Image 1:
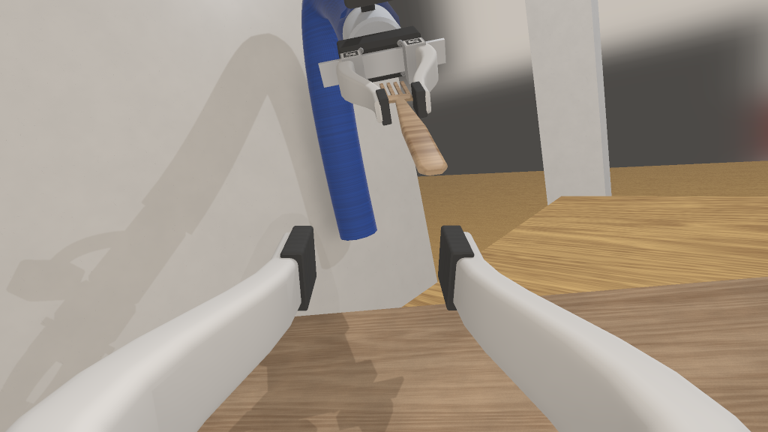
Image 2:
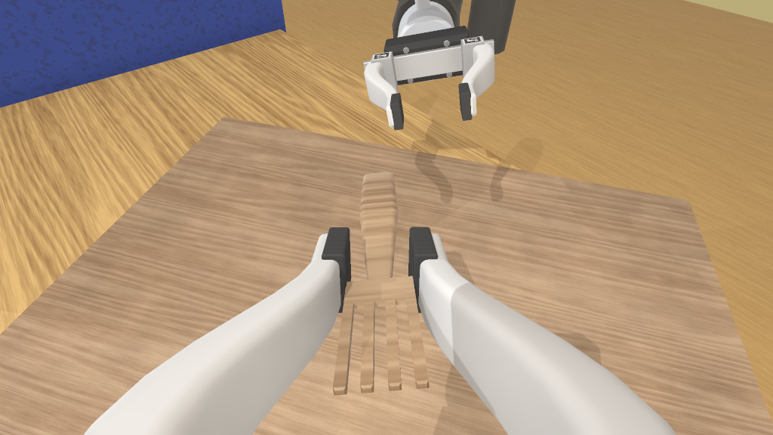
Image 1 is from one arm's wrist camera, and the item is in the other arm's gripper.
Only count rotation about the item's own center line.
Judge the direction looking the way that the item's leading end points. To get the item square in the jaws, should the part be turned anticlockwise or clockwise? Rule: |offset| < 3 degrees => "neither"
clockwise
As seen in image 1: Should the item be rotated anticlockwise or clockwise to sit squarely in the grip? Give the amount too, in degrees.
5 degrees anticlockwise
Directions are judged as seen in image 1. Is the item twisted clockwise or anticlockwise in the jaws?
clockwise
